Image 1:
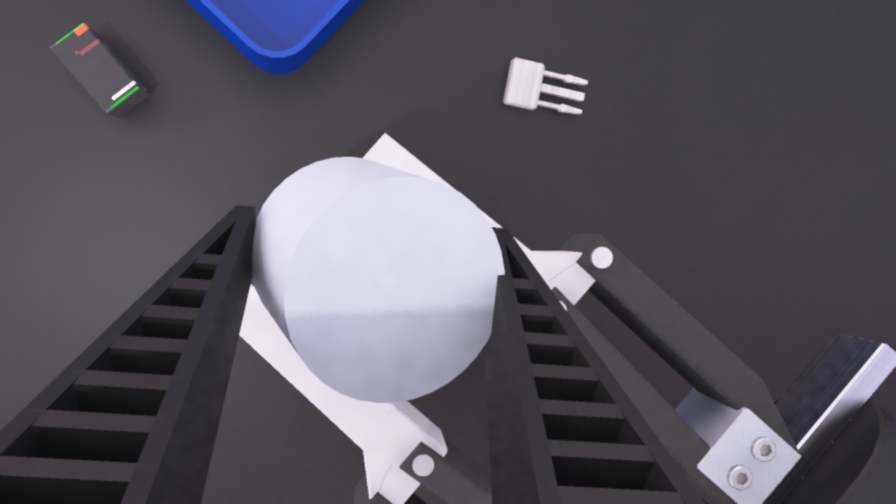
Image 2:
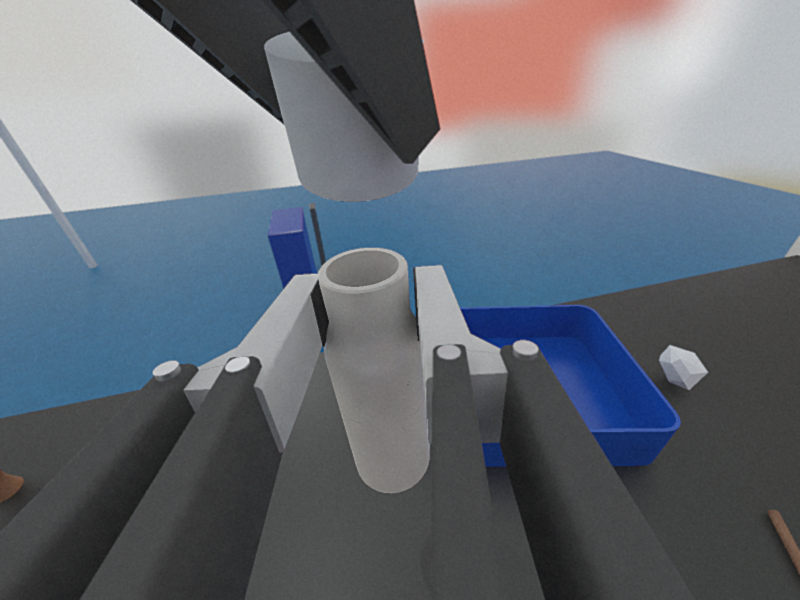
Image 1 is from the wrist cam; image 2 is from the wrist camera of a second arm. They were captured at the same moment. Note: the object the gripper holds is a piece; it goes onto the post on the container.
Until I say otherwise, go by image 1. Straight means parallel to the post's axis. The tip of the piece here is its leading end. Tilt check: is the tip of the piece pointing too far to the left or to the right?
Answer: left

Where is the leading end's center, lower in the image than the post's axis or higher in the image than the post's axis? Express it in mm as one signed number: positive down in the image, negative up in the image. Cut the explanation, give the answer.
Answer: -3.6

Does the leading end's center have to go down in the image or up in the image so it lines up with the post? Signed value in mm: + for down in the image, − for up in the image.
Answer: 3.6

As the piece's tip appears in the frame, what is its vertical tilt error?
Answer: Tip tilted up

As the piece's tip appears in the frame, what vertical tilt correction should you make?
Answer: Tip tilted down

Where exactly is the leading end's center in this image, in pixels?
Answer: (345, 251)

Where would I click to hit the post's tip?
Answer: (337, 256)

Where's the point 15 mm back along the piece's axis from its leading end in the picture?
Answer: (373, 272)

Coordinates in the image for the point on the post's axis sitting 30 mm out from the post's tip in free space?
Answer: (344, 274)

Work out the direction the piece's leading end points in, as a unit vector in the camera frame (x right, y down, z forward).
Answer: [-0.40, -0.20, 0.90]

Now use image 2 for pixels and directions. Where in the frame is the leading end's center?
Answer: (358, 169)

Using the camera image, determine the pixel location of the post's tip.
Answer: (362, 266)

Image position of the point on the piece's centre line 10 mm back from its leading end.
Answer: (354, 129)

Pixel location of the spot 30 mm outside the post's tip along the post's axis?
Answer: (346, 165)

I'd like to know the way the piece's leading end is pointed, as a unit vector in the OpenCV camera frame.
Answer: [0.00, 0.65, 0.76]

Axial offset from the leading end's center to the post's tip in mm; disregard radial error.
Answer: 28.4 mm

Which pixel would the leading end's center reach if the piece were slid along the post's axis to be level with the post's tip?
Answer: (372, 262)

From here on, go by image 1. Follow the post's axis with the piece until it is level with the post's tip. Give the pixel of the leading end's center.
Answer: (338, 238)
